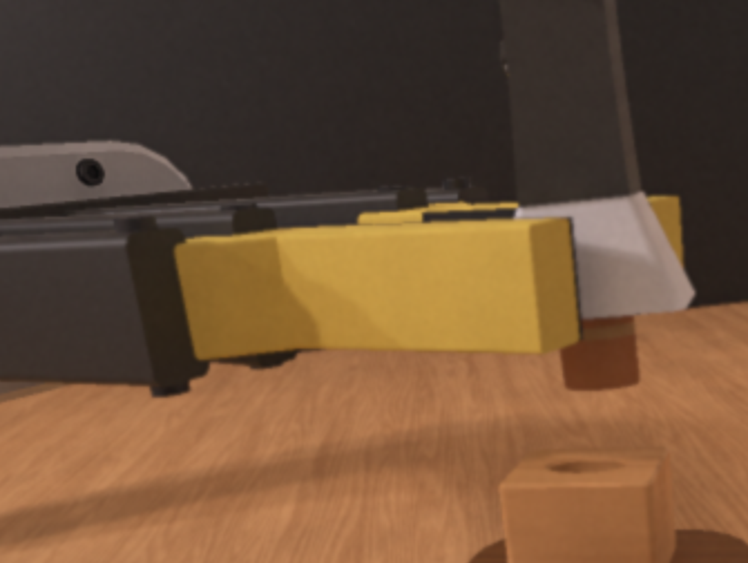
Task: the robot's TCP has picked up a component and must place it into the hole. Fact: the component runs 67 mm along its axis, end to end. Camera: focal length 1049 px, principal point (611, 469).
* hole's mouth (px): (586, 464)
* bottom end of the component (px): (602, 385)
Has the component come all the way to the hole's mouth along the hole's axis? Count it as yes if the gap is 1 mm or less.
no
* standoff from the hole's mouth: 10 mm
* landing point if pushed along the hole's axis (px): (609, 464)
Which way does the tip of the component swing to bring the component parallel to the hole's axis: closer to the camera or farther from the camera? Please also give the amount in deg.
farther, 0.3°
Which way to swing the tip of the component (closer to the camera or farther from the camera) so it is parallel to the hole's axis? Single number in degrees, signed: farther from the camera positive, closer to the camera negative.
0.3
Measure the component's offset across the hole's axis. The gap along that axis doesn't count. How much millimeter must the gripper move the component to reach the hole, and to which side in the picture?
3 mm to the left
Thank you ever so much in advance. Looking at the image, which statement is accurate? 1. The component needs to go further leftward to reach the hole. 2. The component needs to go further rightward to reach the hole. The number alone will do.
1
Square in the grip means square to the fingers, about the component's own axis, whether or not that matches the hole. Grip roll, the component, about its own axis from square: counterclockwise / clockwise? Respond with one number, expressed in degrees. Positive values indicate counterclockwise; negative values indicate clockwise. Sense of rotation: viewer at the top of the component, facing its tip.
20.7
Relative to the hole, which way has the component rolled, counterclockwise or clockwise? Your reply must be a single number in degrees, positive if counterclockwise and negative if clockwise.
2.0
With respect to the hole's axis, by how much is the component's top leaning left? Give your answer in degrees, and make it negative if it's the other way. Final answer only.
1.4
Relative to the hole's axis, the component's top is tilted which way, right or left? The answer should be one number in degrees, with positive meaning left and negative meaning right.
1.4
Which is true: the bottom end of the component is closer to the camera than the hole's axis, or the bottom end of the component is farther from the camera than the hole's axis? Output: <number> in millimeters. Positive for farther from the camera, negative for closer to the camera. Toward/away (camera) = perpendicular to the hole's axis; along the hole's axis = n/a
-1
